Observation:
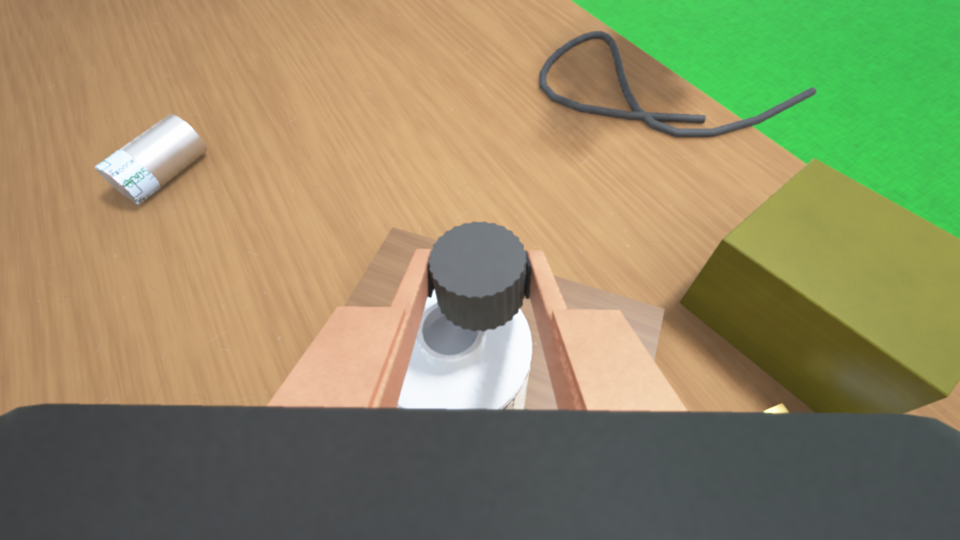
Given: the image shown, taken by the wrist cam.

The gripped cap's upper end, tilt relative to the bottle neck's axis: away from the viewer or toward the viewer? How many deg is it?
4.9° away
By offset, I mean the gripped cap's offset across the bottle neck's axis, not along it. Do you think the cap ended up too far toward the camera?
No
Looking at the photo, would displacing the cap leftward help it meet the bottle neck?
Yes
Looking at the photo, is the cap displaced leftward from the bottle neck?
No
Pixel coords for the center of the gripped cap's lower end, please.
(480, 292)
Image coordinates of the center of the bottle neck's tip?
(450, 328)
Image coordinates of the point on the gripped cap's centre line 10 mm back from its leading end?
(478, 275)
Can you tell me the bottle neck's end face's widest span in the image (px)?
66
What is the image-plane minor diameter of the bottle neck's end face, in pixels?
59
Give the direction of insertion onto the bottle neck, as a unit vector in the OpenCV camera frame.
[0.04, 0.54, 0.84]
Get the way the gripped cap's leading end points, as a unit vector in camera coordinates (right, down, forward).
[0.05, 0.61, 0.79]
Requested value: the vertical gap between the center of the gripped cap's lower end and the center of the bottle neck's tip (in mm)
12.9
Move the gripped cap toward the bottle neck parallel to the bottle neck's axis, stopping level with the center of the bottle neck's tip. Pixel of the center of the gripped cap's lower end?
(481, 310)
